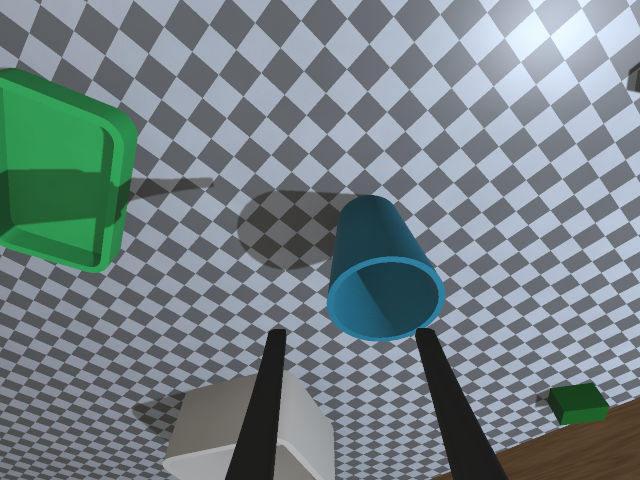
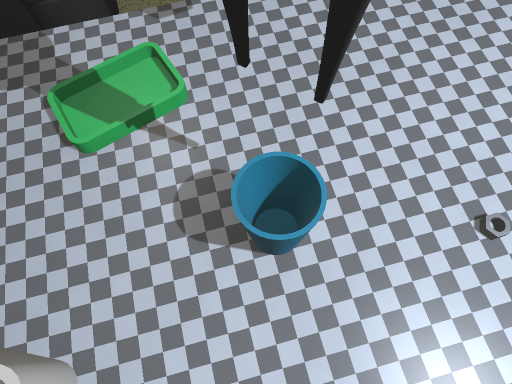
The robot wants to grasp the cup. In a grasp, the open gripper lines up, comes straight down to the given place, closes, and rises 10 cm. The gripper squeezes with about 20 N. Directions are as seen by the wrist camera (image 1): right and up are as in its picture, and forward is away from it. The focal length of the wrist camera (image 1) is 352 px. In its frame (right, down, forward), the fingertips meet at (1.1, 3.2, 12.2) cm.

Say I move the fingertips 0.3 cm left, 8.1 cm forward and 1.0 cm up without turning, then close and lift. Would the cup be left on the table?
No.

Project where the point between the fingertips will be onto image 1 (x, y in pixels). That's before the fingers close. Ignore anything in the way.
(333, 277)
